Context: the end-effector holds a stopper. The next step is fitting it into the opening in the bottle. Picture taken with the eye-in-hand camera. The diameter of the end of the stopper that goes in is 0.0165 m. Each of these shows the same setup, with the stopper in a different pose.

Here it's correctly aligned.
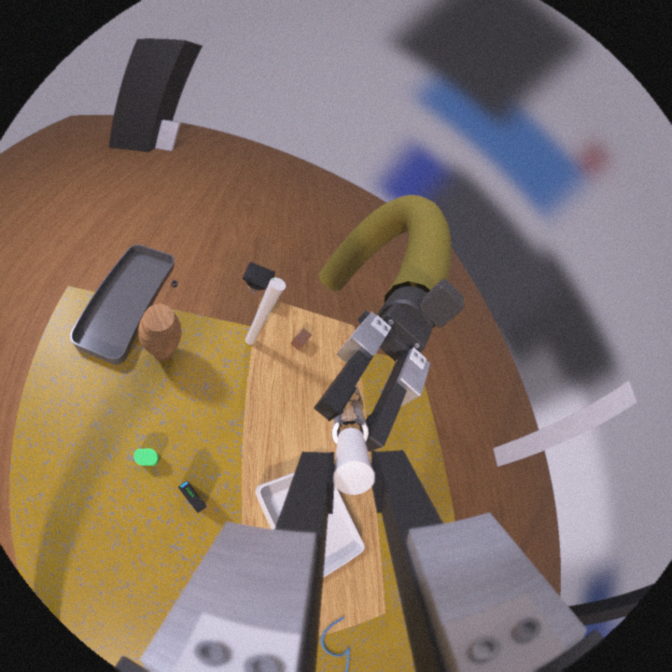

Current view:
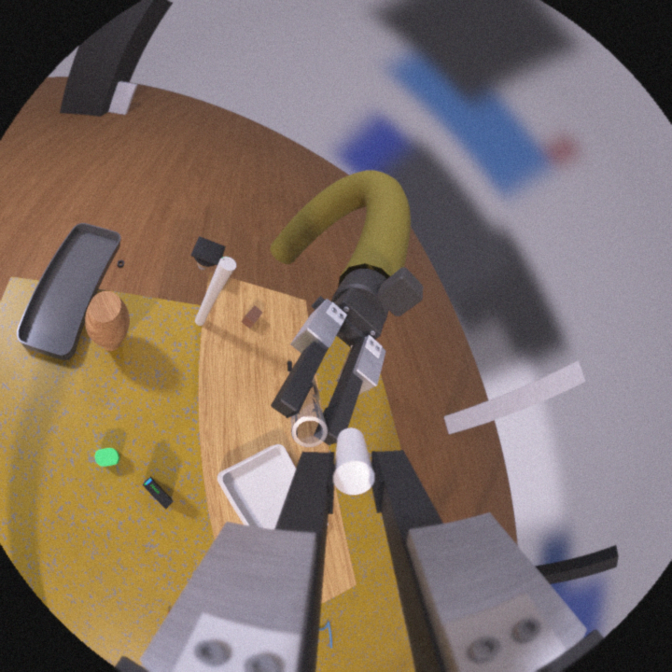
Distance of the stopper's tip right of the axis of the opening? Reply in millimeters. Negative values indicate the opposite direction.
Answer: 22.2

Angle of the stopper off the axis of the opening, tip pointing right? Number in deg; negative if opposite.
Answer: 9
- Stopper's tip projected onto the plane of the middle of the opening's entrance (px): [345, 428]

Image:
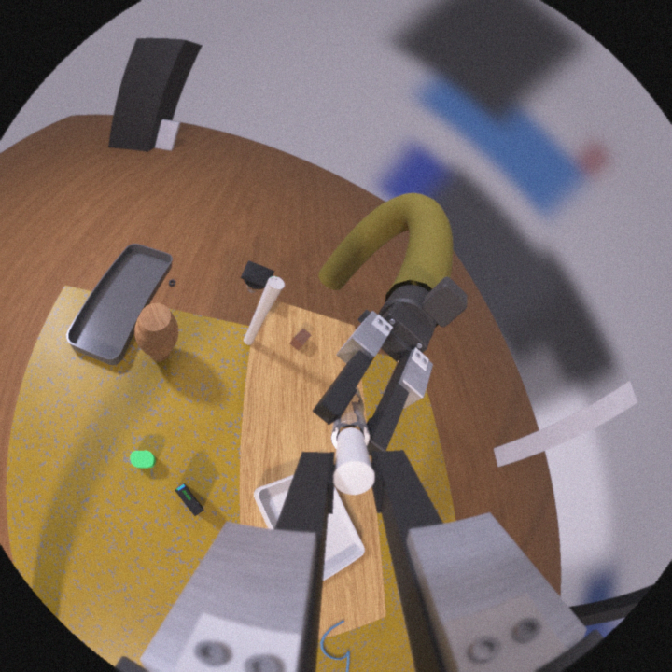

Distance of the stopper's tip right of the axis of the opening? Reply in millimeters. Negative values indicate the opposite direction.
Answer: 0.0

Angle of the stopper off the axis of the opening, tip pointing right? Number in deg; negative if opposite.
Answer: 0
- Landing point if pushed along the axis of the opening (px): [350, 438]

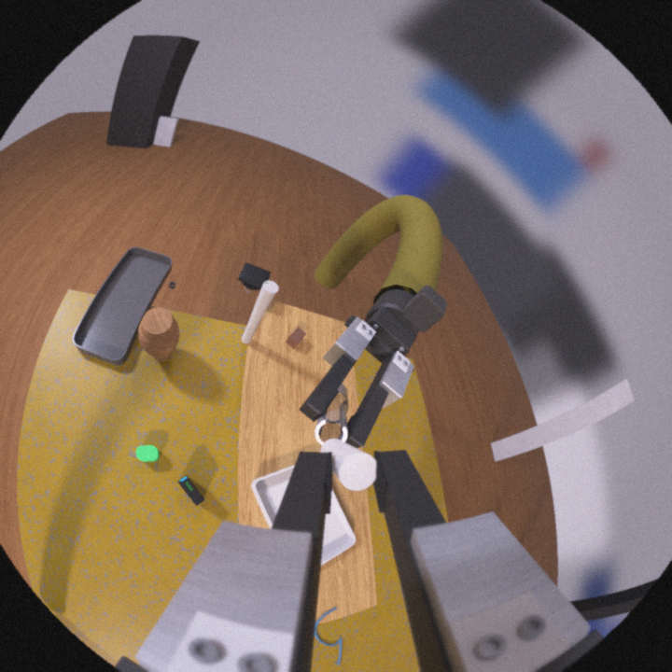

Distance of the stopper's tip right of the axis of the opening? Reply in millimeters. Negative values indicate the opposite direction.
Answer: 2.6

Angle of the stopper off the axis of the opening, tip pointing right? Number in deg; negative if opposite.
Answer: -15
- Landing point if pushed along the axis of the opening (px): [334, 434]

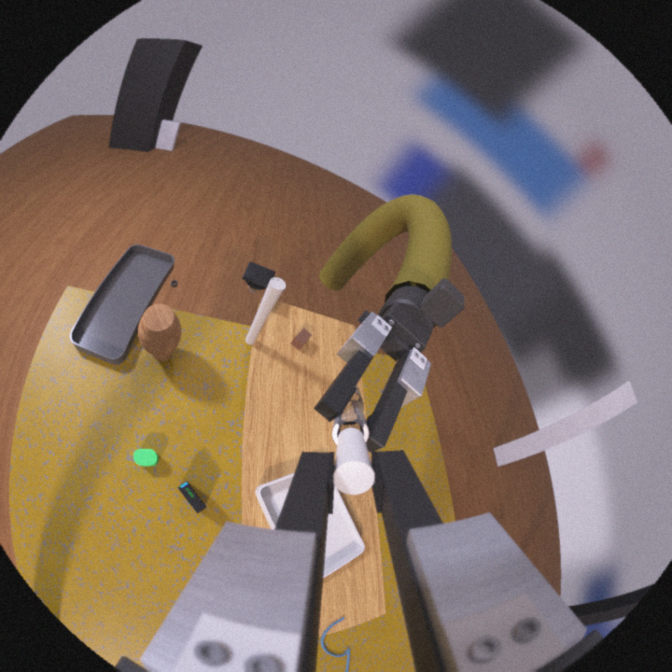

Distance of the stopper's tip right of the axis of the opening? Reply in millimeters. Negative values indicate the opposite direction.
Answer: -0.1

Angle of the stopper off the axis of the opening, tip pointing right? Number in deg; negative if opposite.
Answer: 0
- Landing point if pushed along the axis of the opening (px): [350, 434]

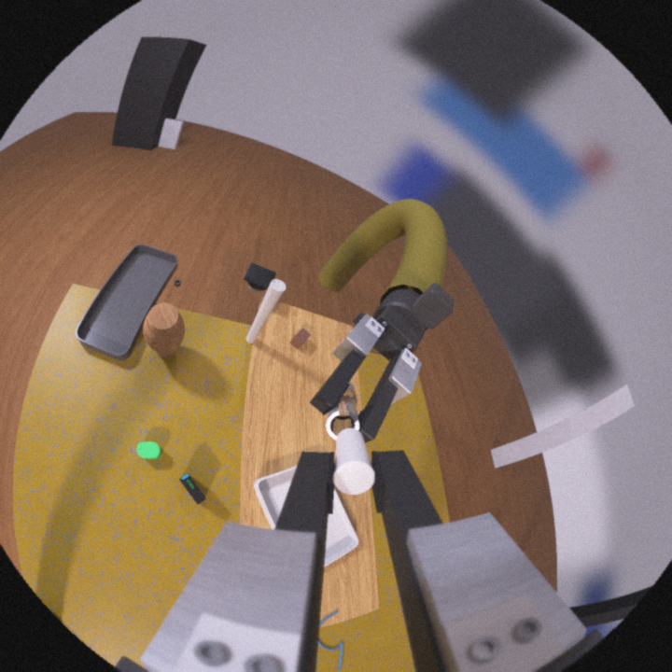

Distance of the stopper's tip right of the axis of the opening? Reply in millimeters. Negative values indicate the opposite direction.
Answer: 4.2

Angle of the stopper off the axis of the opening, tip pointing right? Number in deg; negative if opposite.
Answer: -1
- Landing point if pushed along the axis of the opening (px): [348, 426]

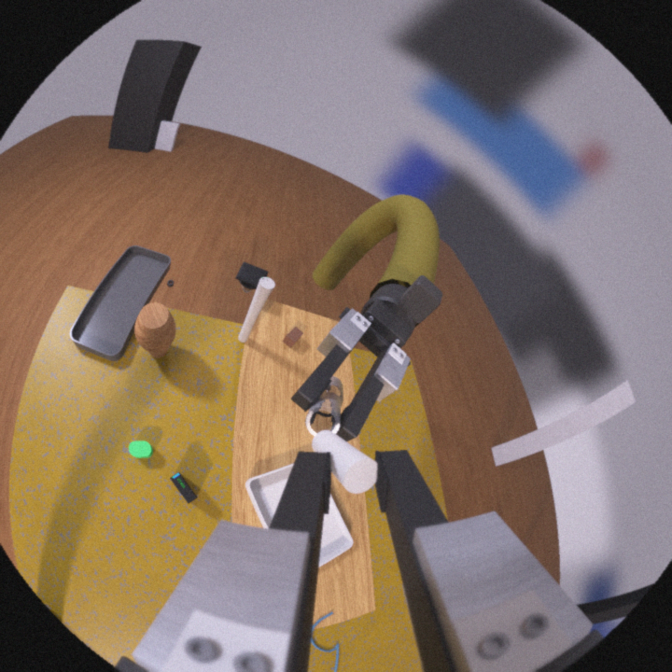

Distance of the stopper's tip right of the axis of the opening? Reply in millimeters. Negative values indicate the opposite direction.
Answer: 3.6

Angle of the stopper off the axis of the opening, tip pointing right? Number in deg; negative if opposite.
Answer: -25
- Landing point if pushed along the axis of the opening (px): [327, 429]
